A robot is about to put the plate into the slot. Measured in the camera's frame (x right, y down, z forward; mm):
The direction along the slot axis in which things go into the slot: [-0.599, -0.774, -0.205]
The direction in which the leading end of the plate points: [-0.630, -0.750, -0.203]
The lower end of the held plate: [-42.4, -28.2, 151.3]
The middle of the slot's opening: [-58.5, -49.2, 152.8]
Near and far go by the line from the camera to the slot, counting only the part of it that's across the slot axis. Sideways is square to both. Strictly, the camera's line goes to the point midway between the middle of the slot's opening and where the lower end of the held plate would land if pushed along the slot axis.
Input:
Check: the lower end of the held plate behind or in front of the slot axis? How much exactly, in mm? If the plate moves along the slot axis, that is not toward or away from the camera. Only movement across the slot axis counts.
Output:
in front, 7 mm
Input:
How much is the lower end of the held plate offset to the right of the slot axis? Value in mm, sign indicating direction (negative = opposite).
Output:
-1
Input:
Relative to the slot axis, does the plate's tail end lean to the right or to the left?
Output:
right
